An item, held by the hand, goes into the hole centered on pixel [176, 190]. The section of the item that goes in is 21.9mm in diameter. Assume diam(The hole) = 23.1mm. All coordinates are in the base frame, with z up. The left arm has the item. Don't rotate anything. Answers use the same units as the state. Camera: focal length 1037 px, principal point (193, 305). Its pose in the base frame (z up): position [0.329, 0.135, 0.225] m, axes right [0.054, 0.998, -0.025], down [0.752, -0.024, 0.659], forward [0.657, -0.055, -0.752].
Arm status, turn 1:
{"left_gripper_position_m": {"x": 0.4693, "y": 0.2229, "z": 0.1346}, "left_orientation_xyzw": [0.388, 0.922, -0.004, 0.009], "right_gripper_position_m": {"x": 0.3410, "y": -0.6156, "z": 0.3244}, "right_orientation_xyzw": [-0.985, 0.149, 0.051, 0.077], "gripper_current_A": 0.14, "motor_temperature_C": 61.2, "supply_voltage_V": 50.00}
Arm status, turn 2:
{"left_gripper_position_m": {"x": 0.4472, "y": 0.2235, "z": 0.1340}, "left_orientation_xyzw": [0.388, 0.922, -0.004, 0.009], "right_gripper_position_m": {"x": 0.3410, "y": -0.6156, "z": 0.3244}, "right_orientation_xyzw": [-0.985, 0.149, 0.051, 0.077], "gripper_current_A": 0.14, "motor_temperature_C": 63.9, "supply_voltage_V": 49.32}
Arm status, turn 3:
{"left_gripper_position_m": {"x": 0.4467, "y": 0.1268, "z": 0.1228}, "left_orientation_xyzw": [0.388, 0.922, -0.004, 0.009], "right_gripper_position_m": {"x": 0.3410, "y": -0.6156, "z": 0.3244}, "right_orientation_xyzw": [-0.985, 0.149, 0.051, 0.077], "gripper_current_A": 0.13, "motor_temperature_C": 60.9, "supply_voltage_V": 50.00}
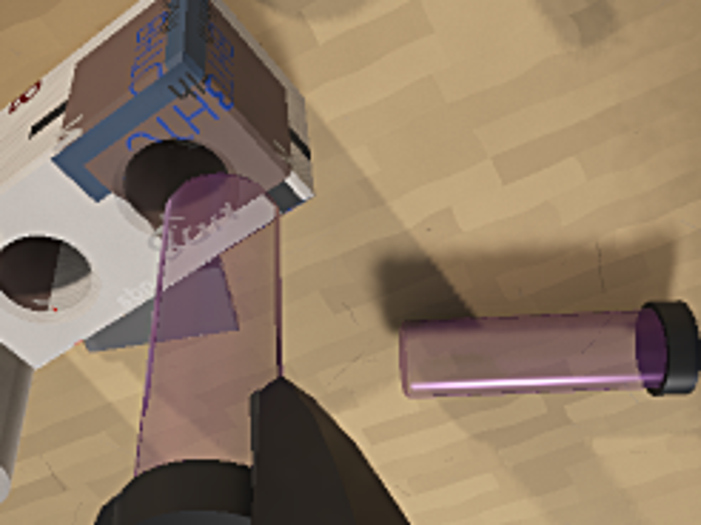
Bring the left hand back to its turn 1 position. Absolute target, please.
{"x": 0.4693, "y": 0.2229, "z": 0.1346}
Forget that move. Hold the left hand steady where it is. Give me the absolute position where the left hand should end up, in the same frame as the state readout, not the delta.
{"x": 0.4467, "y": 0.1268, "z": 0.1228}
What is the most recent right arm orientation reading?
[-0.985, 0.149, 0.051, 0.077]
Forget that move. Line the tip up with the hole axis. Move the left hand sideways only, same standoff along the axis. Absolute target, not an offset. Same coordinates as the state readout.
{"x": 0.4570, "y": 0.1165, "z": 0.1228}
